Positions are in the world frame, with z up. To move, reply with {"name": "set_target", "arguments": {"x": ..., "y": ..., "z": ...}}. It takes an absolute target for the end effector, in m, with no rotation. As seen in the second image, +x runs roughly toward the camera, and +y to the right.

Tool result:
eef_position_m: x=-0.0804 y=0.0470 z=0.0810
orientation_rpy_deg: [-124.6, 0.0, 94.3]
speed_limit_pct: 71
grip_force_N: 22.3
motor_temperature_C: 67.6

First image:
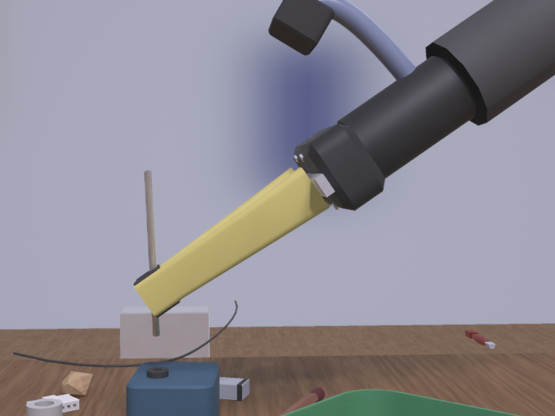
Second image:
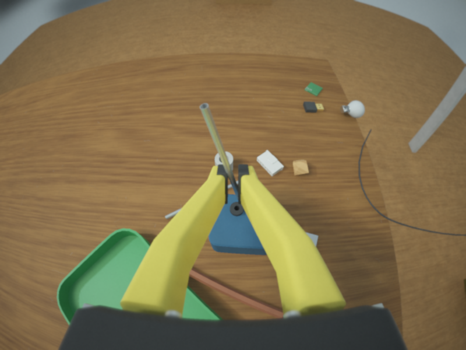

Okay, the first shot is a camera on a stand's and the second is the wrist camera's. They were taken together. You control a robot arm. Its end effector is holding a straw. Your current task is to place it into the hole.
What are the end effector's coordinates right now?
x=-0.0804 y=0.0470 z=0.0810

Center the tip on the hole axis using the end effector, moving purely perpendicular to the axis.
{"name": "set_target", "arguments": {"x": -0.0795, "y": 0.0451, "z": 0.0810}}

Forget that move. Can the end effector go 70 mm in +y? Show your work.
Now at x=-0.0804 y=0.0470 z=0.0810
Move by x=0.0000 y=0.0700 z=0.0000
x: -0.0804 + 0.0000 = -0.0804
y: 0.0470 + 0.0700 = 0.1170
z: 0.0810 + 0.0000 = 0.0810
Answer: {"name": "set_target", "arguments": {"x": -0.0804, "y": 0.1170, "z": 0.0810}}
